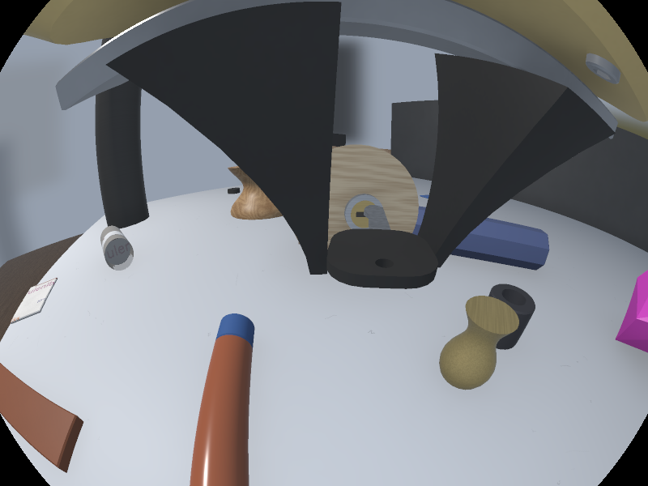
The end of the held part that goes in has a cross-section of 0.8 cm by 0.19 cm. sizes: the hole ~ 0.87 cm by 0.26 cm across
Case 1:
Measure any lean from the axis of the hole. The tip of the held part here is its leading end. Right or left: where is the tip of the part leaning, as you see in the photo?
right

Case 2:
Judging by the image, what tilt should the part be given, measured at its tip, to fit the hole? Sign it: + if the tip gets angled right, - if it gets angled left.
-11°

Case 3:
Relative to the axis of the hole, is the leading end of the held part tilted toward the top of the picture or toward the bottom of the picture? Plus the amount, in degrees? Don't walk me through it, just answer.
up, 2°

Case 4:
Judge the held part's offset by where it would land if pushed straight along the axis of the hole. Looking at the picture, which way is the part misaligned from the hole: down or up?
Up

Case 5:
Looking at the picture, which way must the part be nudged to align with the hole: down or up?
Down

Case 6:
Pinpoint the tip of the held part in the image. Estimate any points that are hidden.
(372, 207)

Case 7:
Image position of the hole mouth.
(364, 214)

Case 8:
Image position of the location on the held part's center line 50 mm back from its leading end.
(383, 266)

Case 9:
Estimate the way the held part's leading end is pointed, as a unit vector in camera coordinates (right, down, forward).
[0.15, -0.40, 0.90]

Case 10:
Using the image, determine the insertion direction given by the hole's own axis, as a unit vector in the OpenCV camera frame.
[-0.04, -0.38, 0.93]

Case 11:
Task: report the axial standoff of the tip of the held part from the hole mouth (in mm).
15 mm

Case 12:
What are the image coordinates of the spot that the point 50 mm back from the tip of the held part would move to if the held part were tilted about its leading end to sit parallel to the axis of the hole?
(424, 260)

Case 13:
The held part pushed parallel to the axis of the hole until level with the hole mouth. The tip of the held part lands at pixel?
(365, 200)

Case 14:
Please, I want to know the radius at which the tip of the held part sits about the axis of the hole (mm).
7 mm
